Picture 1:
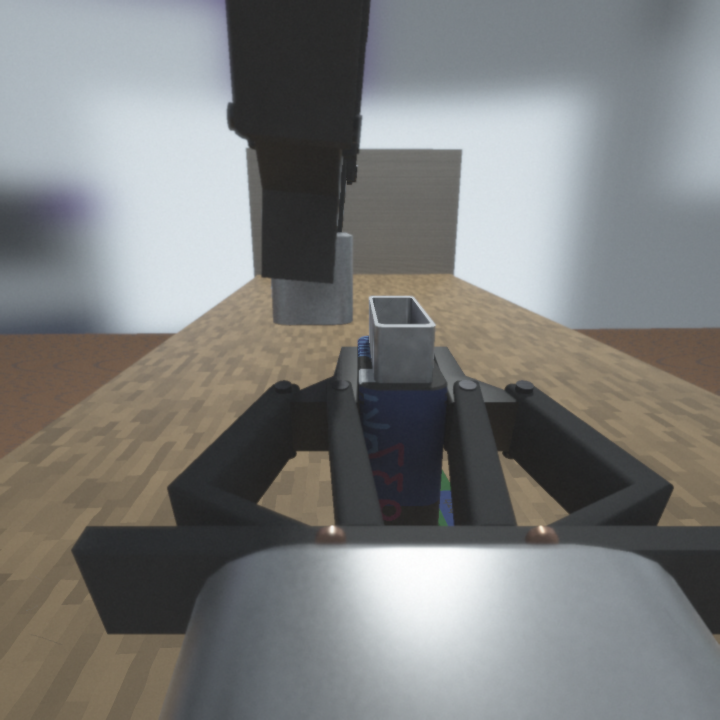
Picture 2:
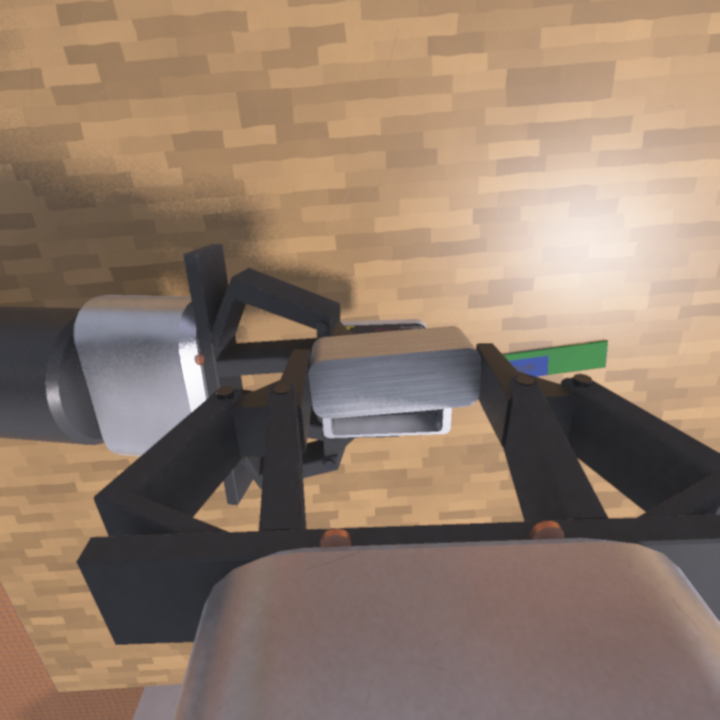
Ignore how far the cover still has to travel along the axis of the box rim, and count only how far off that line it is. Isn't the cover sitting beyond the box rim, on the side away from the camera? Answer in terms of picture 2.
No

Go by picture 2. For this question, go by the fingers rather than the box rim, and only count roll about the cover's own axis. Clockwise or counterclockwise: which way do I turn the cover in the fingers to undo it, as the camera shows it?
clockwise

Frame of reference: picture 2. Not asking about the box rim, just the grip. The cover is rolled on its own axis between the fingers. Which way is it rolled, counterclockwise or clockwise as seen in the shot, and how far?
Counterclockwise, 3°

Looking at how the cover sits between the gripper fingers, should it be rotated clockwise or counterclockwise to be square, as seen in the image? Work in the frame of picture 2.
Clockwise

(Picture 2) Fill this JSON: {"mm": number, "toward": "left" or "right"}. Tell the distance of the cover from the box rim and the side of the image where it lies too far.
{"mm": 4.8, "toward": "right"}

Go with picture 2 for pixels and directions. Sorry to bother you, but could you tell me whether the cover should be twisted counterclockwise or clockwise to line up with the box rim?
Clockwise

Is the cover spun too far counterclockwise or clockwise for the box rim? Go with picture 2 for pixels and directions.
Counterclockwise

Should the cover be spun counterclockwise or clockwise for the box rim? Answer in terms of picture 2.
Clockwise
